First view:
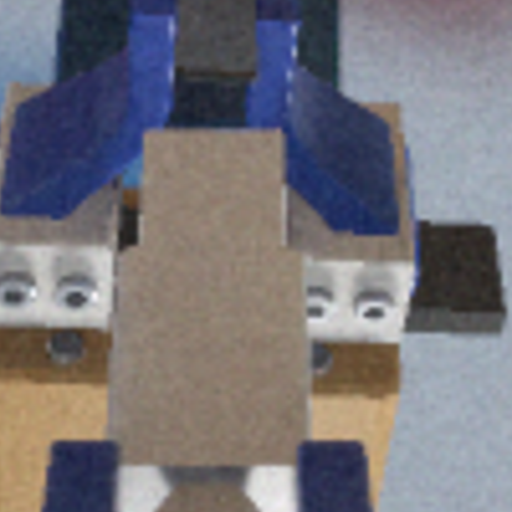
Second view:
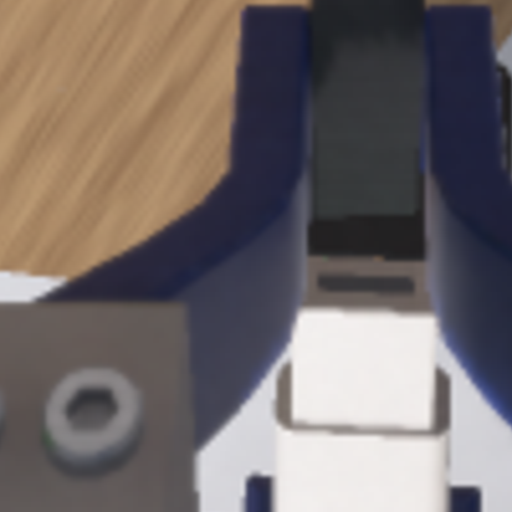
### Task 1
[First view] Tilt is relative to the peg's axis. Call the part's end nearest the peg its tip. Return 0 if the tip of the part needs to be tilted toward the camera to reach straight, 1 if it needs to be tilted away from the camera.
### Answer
1

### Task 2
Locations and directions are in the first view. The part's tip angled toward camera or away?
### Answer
toward

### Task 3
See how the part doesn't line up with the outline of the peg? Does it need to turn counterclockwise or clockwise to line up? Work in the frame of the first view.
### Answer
clockwise

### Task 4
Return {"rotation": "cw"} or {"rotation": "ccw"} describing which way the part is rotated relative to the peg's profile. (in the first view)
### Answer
{"rotation": "ccw"}
